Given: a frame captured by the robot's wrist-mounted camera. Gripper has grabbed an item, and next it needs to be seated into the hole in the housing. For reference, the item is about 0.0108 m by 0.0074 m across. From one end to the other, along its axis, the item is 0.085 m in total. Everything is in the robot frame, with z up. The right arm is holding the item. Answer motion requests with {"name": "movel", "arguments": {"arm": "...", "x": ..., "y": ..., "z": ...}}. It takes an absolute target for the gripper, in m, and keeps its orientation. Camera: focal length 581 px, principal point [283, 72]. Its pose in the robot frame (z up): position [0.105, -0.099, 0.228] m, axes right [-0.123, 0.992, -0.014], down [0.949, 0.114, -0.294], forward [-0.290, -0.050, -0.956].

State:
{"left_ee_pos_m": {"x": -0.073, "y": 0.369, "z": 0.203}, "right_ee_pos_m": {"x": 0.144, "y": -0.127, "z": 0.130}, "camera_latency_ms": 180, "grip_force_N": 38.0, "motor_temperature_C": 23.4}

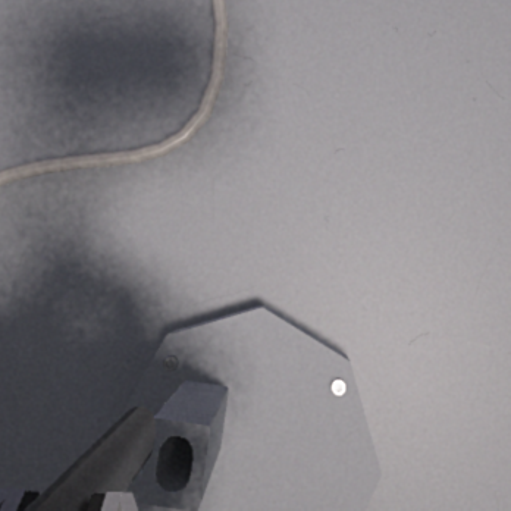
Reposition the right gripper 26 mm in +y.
{"name": "movel", "arguments": {"arm": "right", "x": 0.144, "y": -0.101, "z": 0.130}}
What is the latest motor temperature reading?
23.4 C
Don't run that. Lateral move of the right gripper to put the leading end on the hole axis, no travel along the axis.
{"name": "movel", "arguments": {"arm": "right", "x": 0.158, "y": -0.123, "z": 0.130}}
